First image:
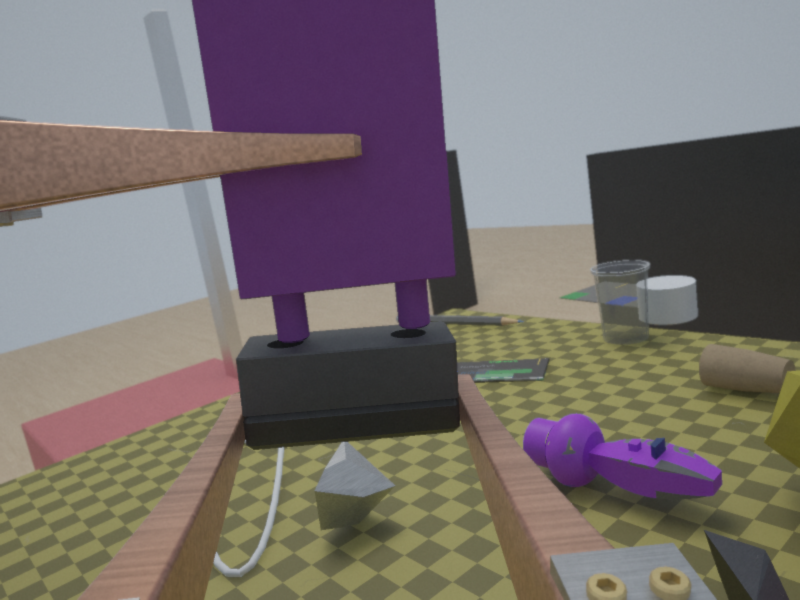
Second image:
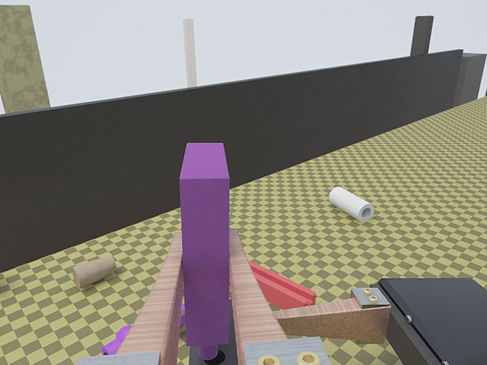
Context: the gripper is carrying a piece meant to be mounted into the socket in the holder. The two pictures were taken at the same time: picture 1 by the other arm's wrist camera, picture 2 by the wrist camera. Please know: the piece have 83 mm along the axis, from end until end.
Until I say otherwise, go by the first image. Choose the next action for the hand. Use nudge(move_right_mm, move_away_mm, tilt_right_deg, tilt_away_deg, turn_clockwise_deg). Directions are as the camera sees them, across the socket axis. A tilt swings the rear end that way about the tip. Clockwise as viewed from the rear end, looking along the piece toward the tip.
nudge(-2.0, -2.7, 2, 2, 0)
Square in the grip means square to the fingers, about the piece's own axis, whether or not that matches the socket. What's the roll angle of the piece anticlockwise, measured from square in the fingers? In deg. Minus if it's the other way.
0.0
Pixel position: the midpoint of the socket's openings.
(347,338)
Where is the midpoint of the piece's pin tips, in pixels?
(354,331)
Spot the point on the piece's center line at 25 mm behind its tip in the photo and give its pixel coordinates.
(343,235)
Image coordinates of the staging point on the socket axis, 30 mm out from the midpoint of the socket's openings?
(337,219)
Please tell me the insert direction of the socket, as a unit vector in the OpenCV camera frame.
[0.06, 0.98, 0.20]
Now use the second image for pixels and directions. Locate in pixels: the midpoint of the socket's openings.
(213,333)
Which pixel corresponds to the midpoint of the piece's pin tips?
(207,329)
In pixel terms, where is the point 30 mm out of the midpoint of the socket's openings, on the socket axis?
(210,275)
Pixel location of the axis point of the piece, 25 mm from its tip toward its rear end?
(207,283)
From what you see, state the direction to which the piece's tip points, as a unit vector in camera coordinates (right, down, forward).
[-0.01, 0.95, 0.32]
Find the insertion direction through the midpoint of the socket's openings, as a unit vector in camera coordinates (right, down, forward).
[0.03, 0.96, 0.29]
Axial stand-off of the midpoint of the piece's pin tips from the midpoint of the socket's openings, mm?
1 mm
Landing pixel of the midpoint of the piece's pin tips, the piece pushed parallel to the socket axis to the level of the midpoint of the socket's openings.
(208,330)
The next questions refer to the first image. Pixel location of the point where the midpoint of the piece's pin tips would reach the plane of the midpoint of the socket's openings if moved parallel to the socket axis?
(354,335)
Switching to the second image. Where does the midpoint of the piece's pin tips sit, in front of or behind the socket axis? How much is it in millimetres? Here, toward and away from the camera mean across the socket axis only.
behind, 2 mm
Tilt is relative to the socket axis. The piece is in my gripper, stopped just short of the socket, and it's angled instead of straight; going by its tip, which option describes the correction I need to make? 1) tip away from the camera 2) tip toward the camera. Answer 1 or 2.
2
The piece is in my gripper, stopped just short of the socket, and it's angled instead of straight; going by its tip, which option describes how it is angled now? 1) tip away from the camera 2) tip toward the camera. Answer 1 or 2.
1
